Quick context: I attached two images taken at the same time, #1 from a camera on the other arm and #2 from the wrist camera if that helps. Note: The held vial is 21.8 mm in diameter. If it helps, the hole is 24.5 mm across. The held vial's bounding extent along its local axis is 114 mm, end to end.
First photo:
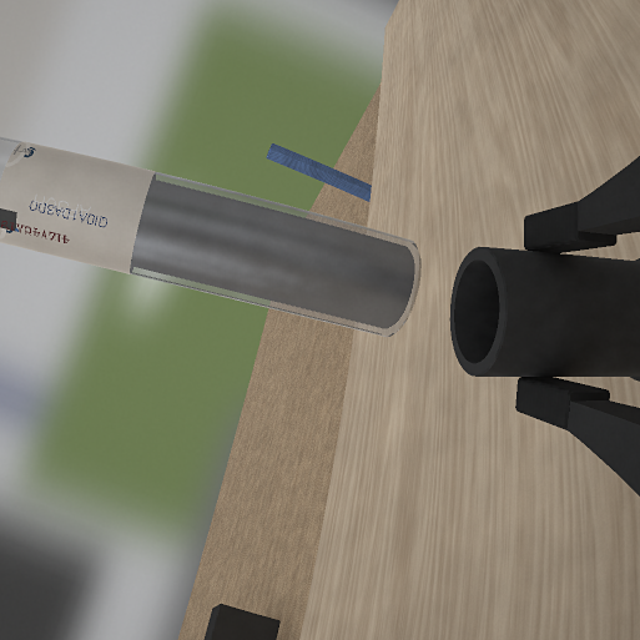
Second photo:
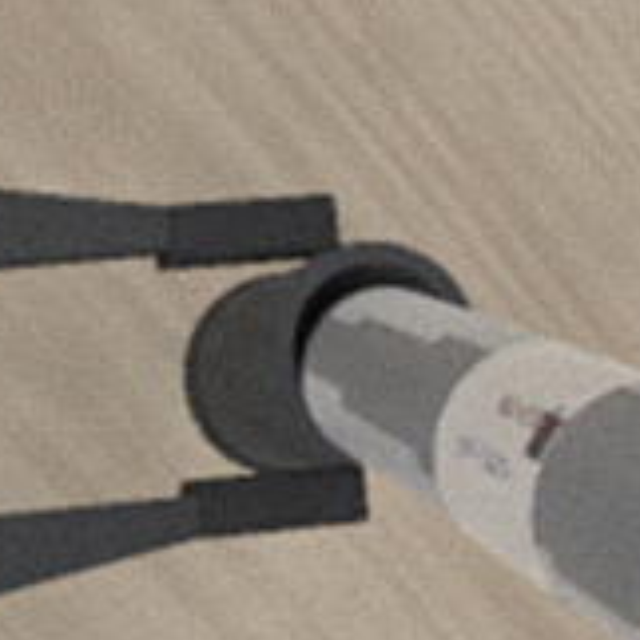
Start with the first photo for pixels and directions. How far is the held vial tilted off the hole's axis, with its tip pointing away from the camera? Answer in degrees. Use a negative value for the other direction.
1
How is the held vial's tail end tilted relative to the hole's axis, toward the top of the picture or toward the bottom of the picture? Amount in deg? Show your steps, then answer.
Tip at (401, 289)
50 mm back along its center line: (177, 231)
If it were straight, that would be at (170, 277)
The difference has a component of 46.6 px toward the top of the picture
At about 4.82 px/mm, that's 46.6 / 4.82 = 9.7 mm
Its tail end leans asin(9.7 / 50) = 11° that way, so its tip points toward the bottom of the picture
Answer: 11° up
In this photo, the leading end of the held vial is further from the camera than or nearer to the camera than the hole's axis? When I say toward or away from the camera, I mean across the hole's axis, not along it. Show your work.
The first photo: tip at (401, 289), hole at (475, 311)
The second photo: tip at (384, 373), hole at (377, 350)
Let g be the gap along the axis, d the offset away from the first photo's camera, and s the offset downward in the first photo
s ≈ -4.1 mm
In the first photo it looks 16.4 mm out along the axis: 0.9 g + 0.44 d + 0.01 s = 16.4
In the second photo it looks 0.0 mm out along the axis: 0.29 g + 0.94 d + 0.17 s = 0.0
Solving: g = 21.1 mm, d = -5.8 mm
Answer: nearer
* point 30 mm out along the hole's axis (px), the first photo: (355, 305)
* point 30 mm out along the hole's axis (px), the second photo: (444, 332)
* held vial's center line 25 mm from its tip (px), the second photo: (442, 402)
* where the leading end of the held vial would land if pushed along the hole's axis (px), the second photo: (341, 383)
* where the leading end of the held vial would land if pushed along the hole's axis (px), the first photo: (486, 294)
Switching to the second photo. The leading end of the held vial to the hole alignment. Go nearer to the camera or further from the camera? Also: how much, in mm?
6.3 mm further
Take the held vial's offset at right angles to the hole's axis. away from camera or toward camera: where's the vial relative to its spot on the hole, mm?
toward camera, 6.3 mm
